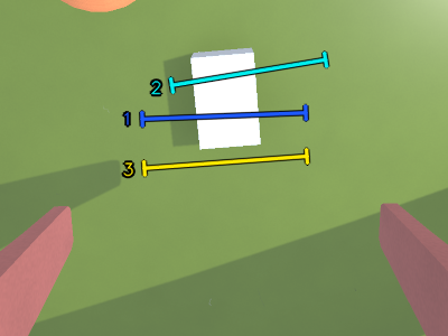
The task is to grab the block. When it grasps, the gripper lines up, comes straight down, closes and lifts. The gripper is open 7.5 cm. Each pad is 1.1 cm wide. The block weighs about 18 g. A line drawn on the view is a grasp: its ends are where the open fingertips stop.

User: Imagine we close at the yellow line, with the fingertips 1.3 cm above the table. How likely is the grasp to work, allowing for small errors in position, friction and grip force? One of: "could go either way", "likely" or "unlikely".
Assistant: unlikely
